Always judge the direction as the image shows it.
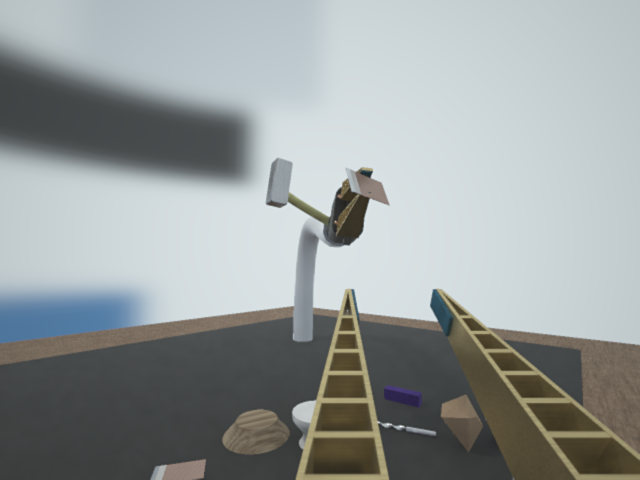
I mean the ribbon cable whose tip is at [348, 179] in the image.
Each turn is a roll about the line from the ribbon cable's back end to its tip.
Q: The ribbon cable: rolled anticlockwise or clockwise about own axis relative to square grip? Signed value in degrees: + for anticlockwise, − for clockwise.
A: 27
